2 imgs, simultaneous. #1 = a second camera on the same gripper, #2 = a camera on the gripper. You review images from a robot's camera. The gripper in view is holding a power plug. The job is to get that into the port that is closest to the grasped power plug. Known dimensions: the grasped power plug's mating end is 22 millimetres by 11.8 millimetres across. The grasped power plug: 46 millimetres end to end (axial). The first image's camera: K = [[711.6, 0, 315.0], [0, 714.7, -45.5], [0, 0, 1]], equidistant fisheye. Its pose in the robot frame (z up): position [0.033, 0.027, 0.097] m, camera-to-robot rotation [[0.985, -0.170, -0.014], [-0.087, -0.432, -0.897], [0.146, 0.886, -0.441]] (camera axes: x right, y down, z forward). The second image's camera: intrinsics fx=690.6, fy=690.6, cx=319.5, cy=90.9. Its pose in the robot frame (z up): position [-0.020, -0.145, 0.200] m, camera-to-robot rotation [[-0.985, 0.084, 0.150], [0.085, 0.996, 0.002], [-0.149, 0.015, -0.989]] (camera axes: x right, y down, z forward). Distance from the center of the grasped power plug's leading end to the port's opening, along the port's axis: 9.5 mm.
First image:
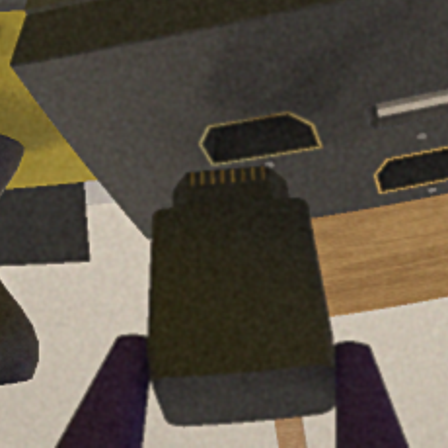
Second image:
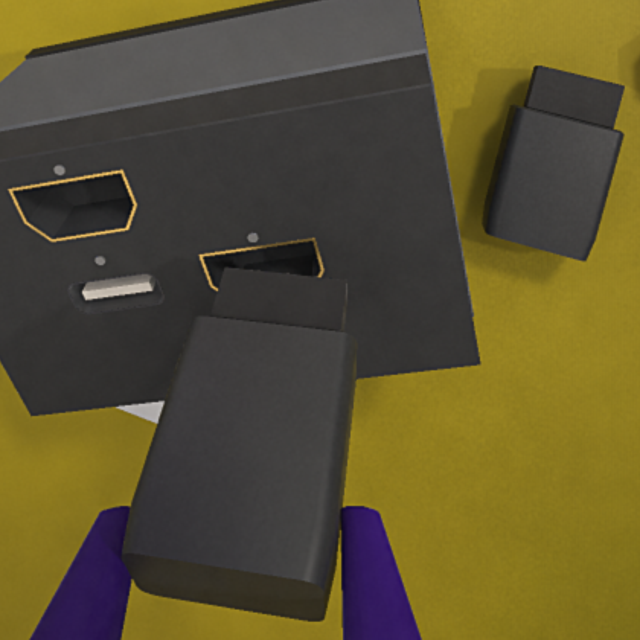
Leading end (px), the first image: (230, 189)
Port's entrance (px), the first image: (257, 138)
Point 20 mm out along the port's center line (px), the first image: (258, 226)
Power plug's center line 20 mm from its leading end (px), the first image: (235, 269)
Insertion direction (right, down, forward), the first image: [-0.06, -0.63, 0.78]
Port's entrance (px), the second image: (264, 272)
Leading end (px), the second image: (287, 292)
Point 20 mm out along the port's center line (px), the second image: (249, 350)
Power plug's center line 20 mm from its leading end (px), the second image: (265, 398)
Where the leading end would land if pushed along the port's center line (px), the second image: (292, 259)
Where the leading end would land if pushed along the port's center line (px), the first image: (230, 150)
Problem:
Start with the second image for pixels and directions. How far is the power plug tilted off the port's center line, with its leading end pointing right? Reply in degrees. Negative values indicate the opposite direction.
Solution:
3
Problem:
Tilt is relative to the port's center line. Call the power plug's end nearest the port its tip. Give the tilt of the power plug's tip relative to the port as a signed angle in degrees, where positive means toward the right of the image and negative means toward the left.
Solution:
+3°
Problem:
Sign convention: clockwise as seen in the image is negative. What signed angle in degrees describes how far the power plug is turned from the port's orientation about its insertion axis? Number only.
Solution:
-13
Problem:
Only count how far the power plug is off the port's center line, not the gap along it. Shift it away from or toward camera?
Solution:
Away
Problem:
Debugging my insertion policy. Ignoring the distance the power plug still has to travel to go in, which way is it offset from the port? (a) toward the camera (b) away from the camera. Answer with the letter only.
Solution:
a
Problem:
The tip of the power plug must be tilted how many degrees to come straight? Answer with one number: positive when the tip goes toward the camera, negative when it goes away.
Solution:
-13°
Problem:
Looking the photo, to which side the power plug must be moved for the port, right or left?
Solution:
Left
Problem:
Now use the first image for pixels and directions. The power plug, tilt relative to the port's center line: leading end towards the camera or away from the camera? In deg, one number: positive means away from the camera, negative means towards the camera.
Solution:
13
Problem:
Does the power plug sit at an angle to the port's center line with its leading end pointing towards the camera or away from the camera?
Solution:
Away
